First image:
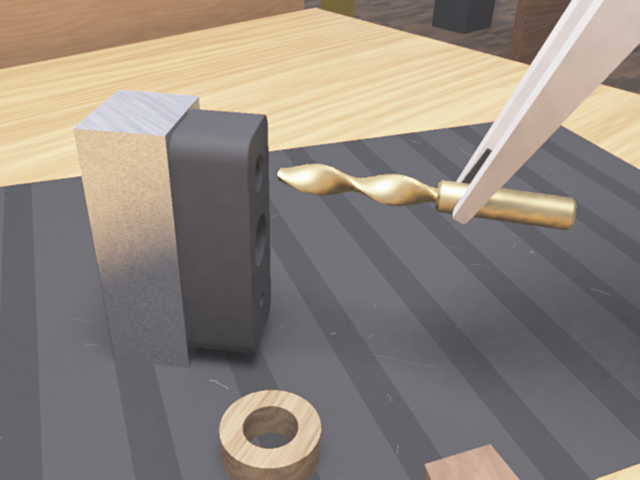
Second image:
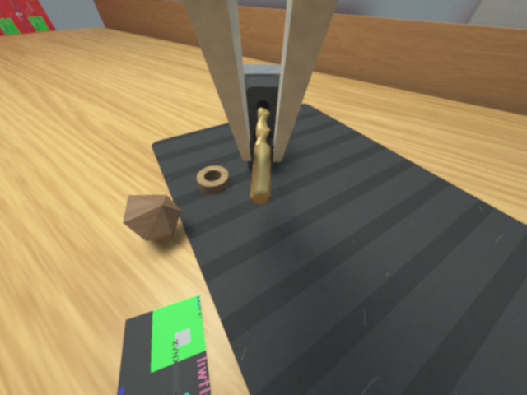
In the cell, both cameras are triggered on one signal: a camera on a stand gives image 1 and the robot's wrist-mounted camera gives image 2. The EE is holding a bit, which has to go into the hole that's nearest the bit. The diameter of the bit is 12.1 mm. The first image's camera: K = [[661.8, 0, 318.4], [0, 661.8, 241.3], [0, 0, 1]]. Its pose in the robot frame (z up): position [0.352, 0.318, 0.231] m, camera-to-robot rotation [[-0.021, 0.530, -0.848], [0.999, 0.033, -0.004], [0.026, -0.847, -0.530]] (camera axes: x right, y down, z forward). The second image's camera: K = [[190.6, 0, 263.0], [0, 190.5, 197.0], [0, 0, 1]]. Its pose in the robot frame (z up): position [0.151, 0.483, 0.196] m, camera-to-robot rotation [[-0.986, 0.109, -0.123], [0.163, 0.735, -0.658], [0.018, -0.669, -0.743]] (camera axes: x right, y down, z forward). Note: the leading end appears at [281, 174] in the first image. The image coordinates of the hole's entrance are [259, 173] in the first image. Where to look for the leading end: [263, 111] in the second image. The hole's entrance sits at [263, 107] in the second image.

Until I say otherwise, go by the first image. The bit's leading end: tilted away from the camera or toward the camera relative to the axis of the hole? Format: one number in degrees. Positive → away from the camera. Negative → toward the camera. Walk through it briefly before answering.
If it were straight, the bit would be seen about 80° from end-on
It's seen about 77° from end-on
Its tail end leans 80 - 77 = 3° toward the camera, so its leading end points away from the camera
Answer: 3

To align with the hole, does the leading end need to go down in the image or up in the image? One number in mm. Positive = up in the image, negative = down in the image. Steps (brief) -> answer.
Leading end at [281, 174], hole at [259, 173]
Gap along the axis ≈ 8.9 mm
Pushed straight in, it lands at [259, 172]
Its miss has a component of 0.3 px up in the image
Scale that way ≈ 2.56 px/mm
Offset = 0.3 / 2.56 = 0.1 mm
Answer: -0.1
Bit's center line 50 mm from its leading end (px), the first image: [409, 192]
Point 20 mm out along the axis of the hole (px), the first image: [309, 177]
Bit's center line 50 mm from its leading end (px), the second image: [262, 141]
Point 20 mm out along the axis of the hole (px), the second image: [264, 117]
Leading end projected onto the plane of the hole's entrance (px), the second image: [263, 107]
